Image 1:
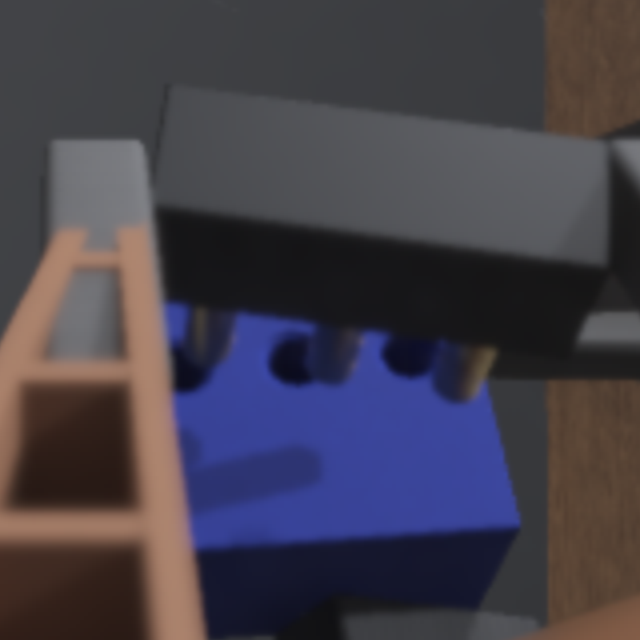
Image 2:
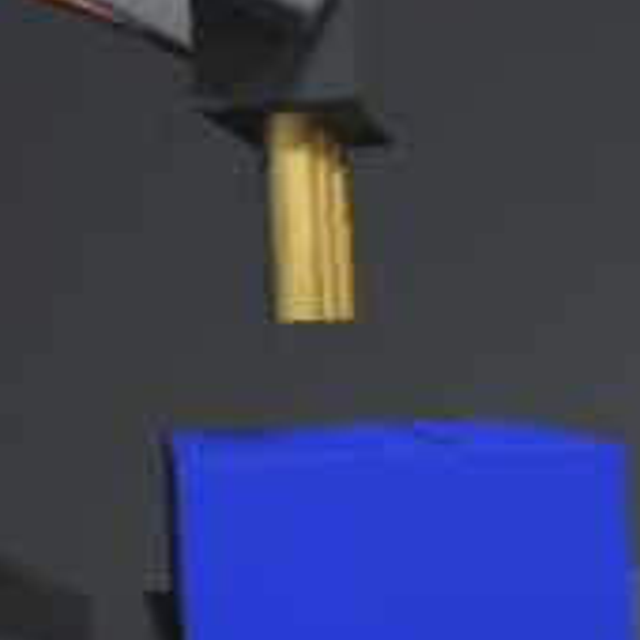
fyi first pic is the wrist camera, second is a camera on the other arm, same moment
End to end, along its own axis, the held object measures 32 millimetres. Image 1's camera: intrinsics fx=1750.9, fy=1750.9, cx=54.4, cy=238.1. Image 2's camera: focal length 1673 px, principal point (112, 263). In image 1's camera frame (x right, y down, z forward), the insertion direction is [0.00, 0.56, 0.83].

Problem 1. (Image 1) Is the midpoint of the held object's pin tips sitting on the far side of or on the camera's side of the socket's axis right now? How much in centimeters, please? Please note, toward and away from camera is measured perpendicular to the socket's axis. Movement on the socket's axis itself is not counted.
Camera's side, 0.60 cm
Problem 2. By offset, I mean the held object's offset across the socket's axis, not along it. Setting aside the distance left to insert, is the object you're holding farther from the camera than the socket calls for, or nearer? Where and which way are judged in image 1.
Nearer
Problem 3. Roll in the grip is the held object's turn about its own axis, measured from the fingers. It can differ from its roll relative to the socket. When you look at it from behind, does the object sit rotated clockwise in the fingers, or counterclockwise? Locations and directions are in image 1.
clockwise
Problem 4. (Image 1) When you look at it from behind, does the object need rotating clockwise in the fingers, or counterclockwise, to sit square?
counterclockwise
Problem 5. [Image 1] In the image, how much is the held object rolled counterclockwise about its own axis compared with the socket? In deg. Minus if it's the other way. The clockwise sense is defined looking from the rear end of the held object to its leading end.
-13.9
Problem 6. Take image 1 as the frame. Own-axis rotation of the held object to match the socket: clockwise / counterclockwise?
Counterclockwise
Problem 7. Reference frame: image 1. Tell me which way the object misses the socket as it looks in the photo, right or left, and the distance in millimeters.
Right, 3.6 millimeters
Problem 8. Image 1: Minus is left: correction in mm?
-3.6 mm
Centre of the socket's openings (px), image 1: (294, 359)
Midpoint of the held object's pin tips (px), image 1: (330, 364)
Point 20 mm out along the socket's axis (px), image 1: (318, 253)
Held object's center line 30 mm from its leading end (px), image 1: (378, 183)
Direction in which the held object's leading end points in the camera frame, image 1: [0.00, 0.56, 0.83]
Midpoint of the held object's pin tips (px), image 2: (313, 320)
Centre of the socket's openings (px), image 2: (394, 435)
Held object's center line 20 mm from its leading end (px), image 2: (302, 98)
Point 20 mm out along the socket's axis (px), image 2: (383, 214)
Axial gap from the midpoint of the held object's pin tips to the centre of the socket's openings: 1.07 cm
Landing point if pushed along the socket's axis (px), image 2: (319, 439)
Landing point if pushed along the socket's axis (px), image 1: (316, 417)
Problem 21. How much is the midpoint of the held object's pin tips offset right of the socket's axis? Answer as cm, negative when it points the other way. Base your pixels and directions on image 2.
-0.66
